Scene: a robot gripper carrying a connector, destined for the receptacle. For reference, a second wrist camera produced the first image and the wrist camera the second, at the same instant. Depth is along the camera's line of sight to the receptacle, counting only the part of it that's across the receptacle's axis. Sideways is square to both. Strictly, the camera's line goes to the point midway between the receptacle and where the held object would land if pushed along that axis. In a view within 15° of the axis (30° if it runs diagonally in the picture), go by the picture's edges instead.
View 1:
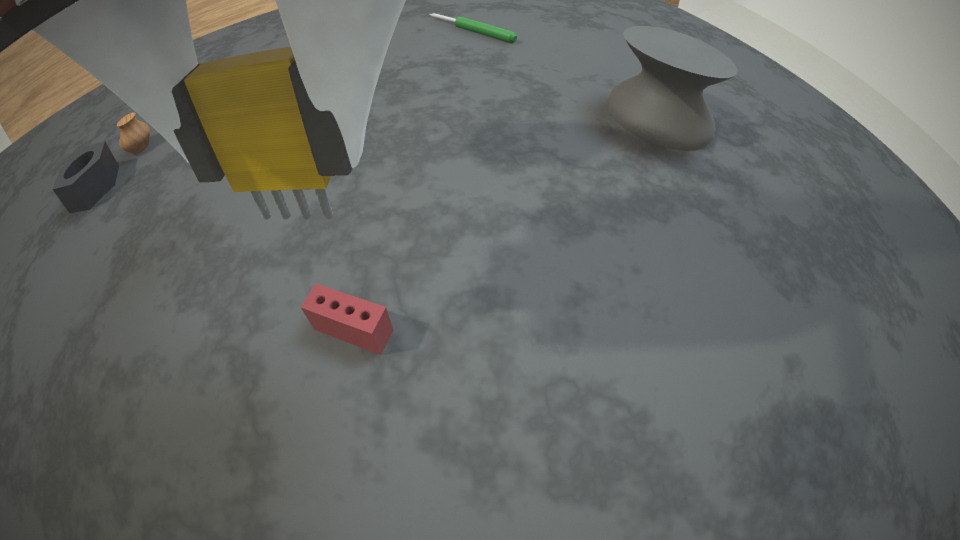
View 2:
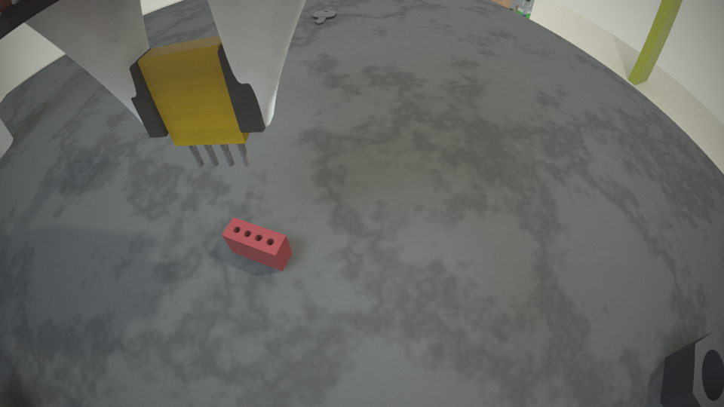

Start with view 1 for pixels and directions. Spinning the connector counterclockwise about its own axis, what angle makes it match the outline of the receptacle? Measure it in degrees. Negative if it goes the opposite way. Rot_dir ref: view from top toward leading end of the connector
-17
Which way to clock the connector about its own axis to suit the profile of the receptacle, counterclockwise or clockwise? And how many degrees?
17° clockwise
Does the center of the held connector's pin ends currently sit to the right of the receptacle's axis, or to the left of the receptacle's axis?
Left
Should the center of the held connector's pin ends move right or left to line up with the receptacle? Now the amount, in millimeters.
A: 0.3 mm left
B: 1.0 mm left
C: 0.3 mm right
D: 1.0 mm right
D
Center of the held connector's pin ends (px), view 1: (296,216)
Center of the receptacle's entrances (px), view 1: (341,307)
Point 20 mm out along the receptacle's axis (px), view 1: (322,263)
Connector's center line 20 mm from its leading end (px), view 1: (267,141)
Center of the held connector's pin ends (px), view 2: (223,164)
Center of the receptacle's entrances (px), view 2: (252,235)
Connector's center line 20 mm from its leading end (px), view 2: (201,107)
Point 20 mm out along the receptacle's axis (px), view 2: (236,202)
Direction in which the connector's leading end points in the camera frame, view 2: [-0.01, 0.61, 0.79]
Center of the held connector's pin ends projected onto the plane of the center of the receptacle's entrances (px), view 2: (255,234)
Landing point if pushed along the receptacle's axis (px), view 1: (338,309)
